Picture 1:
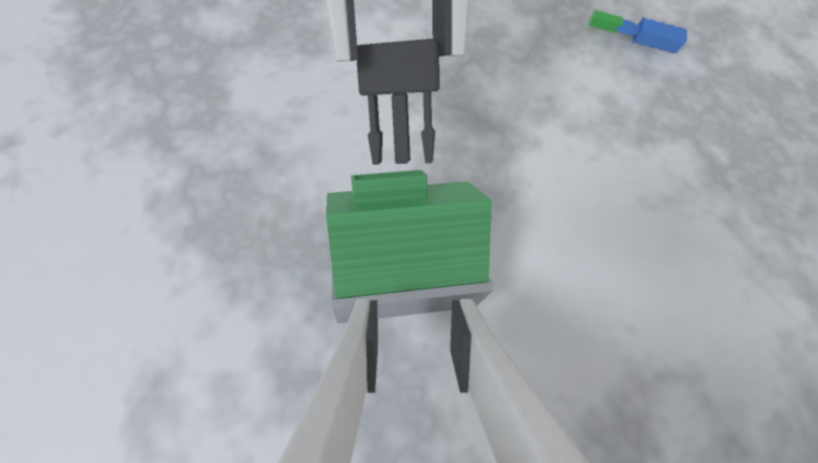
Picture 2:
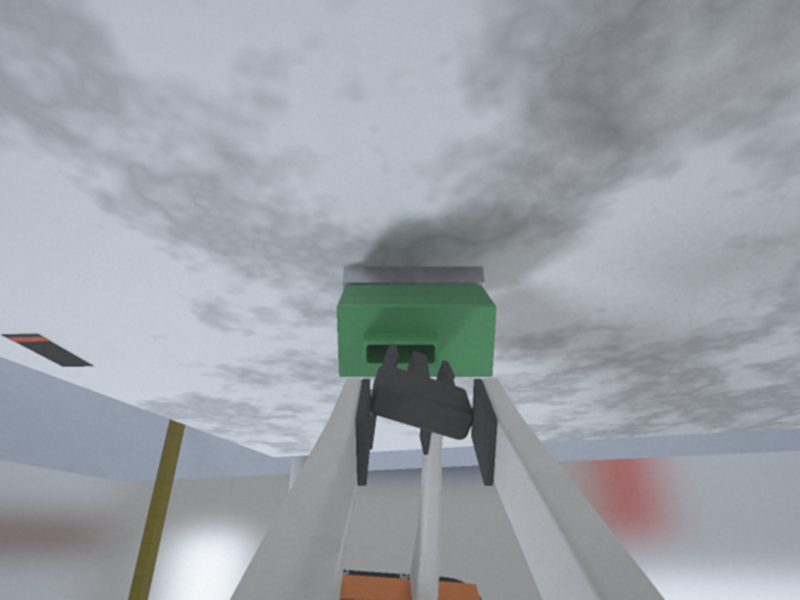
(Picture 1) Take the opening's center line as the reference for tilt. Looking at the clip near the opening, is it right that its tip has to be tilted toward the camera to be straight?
No
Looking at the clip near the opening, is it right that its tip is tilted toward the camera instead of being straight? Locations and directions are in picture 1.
Yes
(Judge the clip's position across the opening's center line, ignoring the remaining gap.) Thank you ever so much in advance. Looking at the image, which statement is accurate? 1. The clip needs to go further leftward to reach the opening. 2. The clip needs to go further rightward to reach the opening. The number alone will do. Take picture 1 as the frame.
1
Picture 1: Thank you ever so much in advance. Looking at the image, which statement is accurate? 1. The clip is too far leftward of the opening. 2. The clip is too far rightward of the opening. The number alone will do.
2
